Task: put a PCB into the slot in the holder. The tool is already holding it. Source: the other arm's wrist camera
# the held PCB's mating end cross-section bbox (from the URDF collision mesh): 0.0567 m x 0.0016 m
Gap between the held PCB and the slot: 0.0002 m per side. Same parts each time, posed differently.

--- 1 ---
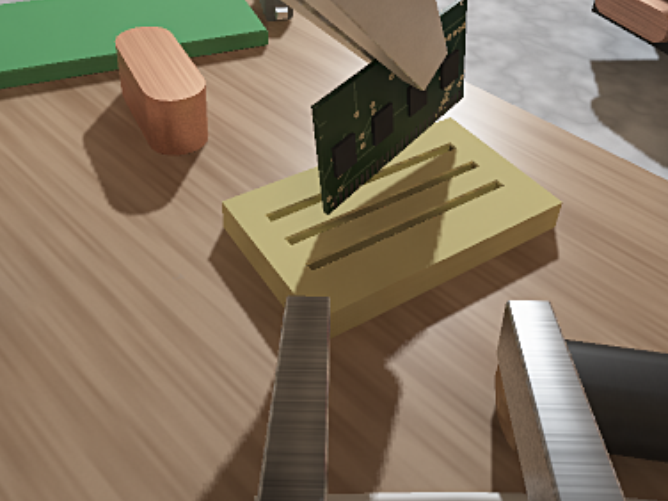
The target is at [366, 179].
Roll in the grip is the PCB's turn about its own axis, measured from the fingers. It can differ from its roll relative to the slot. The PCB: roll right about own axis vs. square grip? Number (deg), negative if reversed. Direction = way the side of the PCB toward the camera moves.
0.4
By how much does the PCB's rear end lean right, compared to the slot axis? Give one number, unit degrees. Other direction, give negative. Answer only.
-6.7
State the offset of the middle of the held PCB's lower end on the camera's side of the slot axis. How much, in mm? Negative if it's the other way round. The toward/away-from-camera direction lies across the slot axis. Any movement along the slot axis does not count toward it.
-6
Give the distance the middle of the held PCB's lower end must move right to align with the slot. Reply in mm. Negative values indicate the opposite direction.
-7

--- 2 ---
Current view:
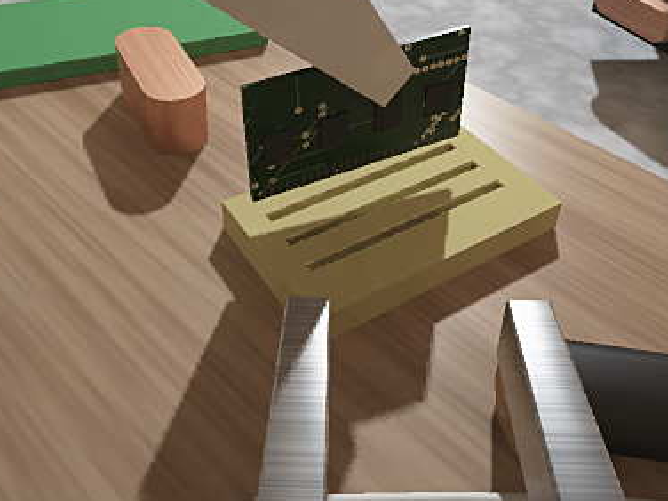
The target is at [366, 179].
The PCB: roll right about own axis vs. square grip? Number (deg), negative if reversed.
-6.9
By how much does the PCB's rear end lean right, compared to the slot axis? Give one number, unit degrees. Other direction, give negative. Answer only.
-3.3
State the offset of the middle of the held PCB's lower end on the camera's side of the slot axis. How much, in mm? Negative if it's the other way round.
4
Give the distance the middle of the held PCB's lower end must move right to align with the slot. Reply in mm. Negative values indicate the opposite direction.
2

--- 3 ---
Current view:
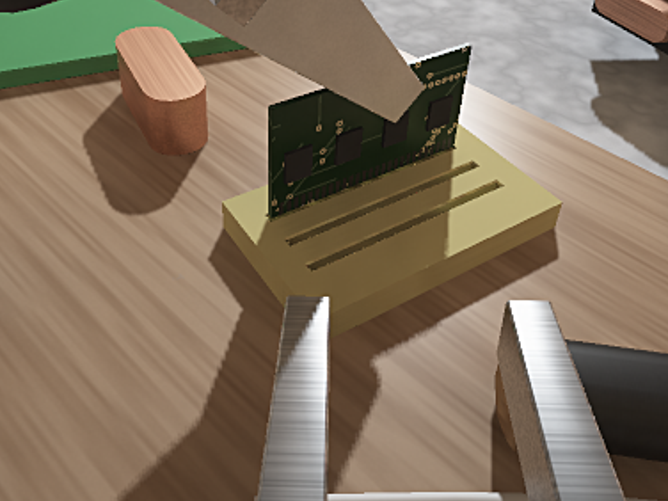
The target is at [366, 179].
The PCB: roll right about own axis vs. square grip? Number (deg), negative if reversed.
0.0
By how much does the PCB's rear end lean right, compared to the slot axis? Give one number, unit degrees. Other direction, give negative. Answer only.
0.0
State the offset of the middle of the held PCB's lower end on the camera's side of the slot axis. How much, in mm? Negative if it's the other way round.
0
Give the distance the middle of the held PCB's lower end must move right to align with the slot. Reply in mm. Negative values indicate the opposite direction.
0

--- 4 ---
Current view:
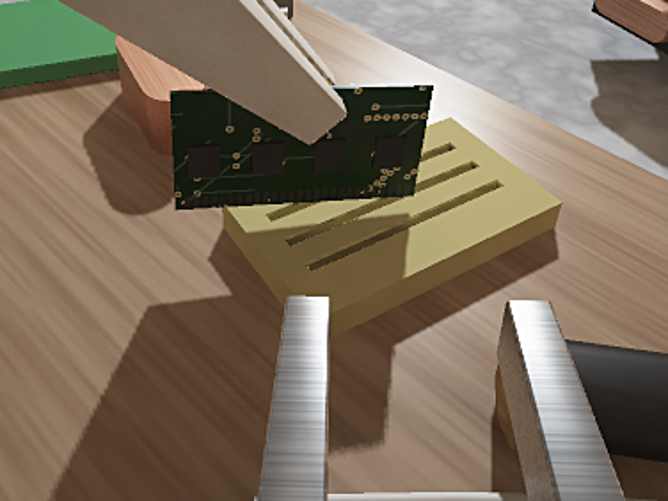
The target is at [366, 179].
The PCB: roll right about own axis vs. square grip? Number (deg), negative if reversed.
0.0
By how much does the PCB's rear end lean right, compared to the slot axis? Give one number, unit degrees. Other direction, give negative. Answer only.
1.8
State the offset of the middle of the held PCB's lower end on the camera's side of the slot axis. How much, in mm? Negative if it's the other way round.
15
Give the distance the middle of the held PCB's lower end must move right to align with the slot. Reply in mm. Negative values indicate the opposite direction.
17

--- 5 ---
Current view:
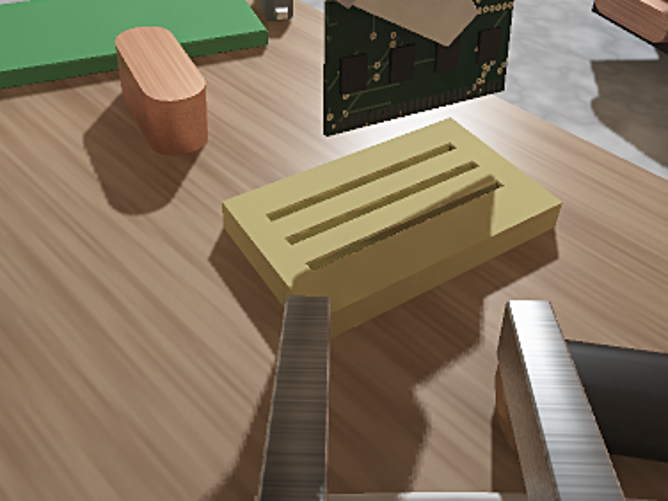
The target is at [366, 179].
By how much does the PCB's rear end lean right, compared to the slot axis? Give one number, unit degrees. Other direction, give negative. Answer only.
-3.6
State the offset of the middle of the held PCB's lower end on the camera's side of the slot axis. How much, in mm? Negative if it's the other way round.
-9
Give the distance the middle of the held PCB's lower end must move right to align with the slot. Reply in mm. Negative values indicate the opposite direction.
-11

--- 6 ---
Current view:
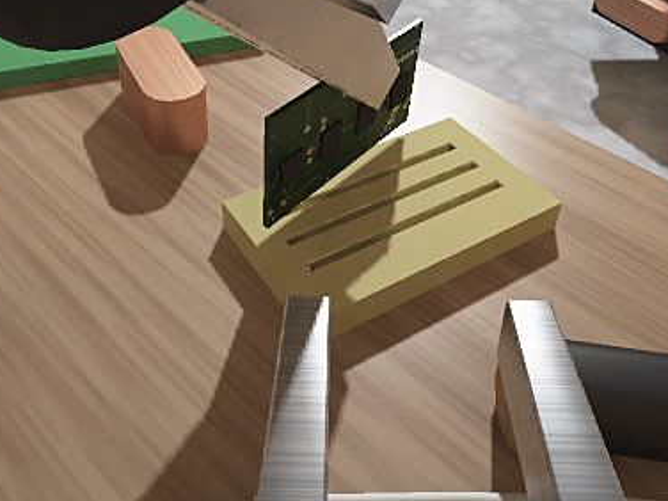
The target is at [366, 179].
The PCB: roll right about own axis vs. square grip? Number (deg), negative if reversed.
0.0
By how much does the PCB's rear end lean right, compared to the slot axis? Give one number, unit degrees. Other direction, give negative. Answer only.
1.2
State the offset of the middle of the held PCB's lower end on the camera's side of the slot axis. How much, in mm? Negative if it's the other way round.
0
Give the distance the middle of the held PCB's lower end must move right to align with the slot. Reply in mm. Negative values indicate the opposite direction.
7

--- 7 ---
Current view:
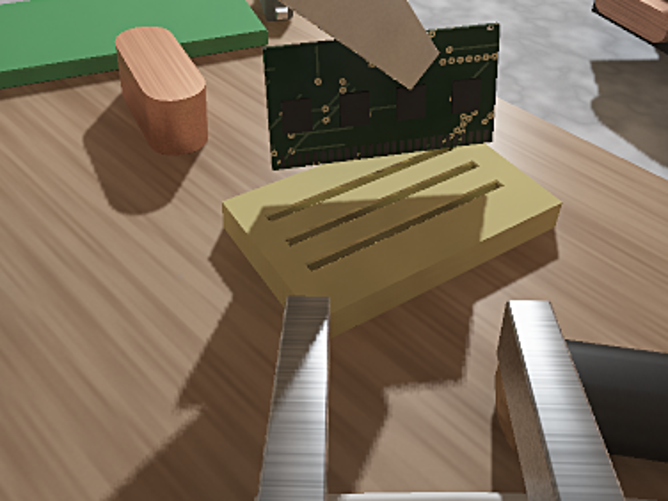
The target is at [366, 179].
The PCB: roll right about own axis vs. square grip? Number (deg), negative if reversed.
-21.7
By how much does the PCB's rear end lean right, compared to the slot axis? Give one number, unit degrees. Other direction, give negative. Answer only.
-5.7
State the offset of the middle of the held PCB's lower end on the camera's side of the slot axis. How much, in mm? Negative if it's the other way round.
-2
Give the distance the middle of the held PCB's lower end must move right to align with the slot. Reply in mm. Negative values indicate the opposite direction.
-4

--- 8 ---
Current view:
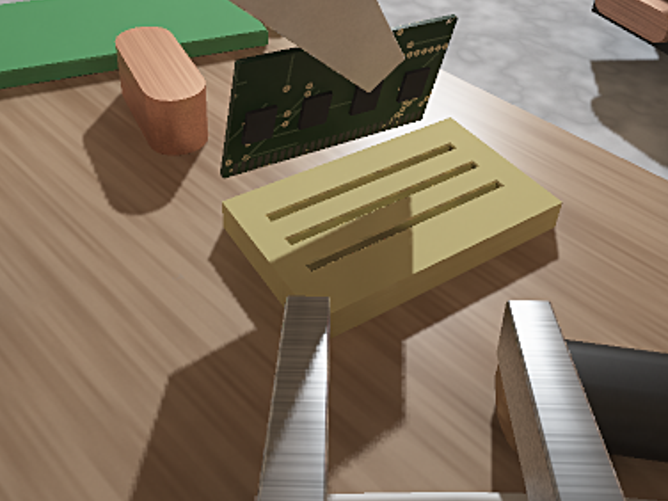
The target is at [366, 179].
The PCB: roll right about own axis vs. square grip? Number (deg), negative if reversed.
0.0
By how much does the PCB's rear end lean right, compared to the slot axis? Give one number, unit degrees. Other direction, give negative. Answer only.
8.4
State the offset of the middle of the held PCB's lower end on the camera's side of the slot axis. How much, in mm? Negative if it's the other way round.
6
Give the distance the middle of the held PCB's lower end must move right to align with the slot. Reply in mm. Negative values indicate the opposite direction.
10
